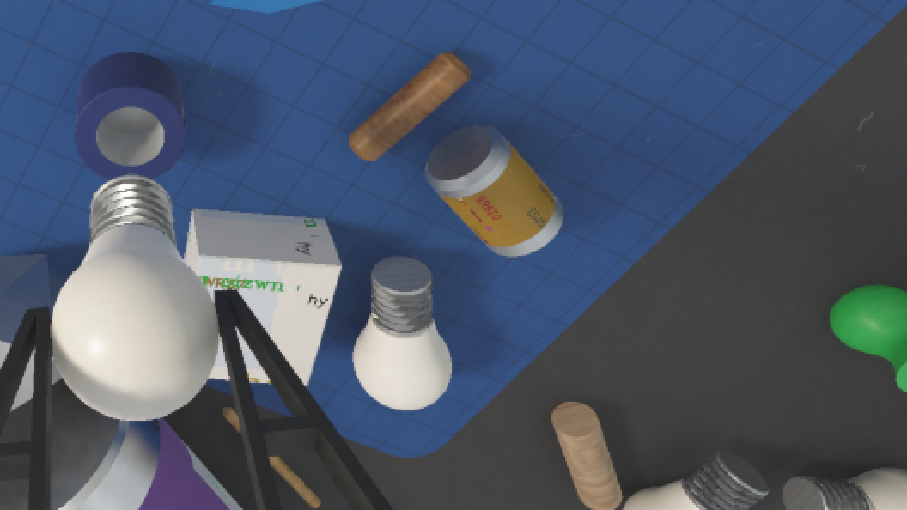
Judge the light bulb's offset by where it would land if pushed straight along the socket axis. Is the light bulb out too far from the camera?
No

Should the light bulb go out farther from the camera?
Yes
